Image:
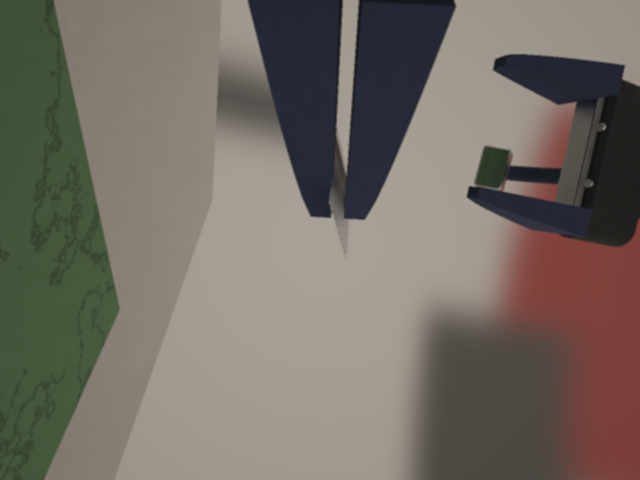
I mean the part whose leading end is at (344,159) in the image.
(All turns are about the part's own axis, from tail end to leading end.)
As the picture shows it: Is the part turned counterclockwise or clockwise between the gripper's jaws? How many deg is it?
Counterclockwise, 13°
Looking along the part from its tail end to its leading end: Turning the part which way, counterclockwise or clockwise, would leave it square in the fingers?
Clockwise
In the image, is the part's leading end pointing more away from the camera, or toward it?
Away
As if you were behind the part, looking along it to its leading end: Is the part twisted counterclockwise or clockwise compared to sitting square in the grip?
Counterclockwise
